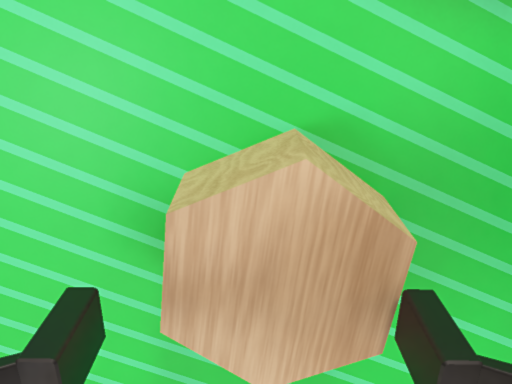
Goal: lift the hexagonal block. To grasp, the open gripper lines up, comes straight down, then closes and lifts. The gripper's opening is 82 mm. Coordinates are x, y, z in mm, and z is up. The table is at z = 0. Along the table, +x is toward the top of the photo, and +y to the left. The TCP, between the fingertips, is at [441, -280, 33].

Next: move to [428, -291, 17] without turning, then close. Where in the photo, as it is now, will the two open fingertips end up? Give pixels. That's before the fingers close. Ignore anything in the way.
[158, 315] and [410, 317]

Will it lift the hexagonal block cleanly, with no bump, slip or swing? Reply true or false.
true
